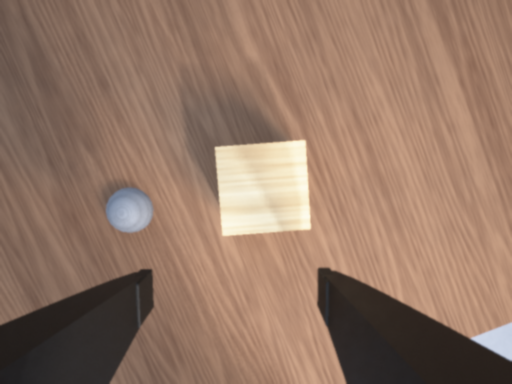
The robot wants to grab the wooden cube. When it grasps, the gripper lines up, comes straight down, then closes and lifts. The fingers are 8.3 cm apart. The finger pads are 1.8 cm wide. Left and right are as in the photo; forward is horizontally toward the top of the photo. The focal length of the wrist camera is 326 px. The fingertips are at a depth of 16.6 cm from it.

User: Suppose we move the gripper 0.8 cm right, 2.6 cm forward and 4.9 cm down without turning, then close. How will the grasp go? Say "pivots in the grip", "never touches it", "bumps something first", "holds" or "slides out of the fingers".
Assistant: holds
